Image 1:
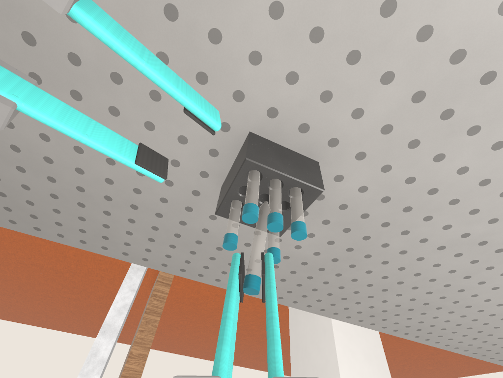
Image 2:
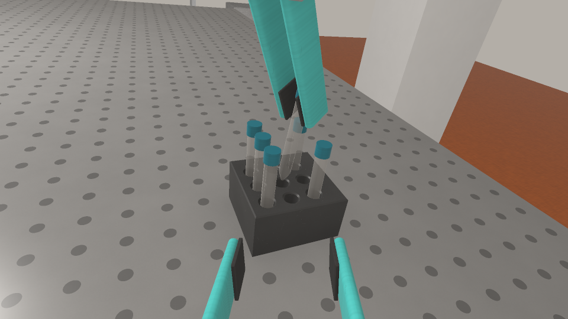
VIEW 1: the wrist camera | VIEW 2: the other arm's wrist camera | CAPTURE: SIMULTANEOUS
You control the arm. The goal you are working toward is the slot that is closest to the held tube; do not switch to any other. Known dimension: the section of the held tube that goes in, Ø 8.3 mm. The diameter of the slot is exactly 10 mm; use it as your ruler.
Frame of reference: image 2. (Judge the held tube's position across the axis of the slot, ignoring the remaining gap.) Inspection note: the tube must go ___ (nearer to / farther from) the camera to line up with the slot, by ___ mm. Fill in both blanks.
Nearer to, 2 mm

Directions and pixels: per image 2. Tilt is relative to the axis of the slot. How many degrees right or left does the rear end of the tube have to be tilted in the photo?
6° left.

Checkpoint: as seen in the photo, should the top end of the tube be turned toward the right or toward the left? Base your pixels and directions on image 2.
left

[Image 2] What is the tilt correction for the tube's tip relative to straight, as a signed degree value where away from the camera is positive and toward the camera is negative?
-2°

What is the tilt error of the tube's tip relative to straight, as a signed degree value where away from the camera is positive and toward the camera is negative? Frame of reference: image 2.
+2°
